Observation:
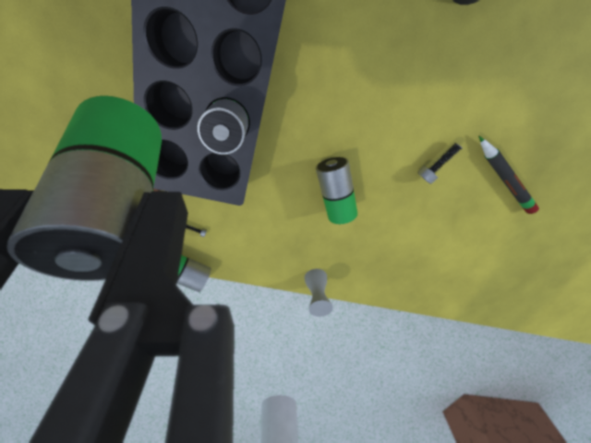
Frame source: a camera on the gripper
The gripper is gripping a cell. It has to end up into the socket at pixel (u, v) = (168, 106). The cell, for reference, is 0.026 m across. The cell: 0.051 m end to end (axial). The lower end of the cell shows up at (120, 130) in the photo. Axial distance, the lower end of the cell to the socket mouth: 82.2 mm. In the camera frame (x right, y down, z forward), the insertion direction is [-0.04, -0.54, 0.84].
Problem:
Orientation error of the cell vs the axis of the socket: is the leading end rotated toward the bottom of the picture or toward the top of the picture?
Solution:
up

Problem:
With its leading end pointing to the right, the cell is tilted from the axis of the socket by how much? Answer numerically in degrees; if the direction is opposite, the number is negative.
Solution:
-7

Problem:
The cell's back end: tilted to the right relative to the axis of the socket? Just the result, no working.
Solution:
yes

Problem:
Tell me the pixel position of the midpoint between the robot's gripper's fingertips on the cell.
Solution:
(97, 202)

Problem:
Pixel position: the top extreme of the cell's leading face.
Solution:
(103, 94)

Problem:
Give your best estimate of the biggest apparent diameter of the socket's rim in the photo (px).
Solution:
51 px

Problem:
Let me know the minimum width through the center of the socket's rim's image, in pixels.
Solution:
41 px

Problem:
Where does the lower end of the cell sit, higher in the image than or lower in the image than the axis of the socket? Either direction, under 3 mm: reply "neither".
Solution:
higher

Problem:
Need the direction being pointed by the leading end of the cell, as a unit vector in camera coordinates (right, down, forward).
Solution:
[-0.16, -0.79, 0.59]

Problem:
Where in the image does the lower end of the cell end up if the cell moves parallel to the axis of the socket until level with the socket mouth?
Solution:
(185, 91)

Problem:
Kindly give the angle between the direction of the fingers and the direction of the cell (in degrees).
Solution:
9 degrees
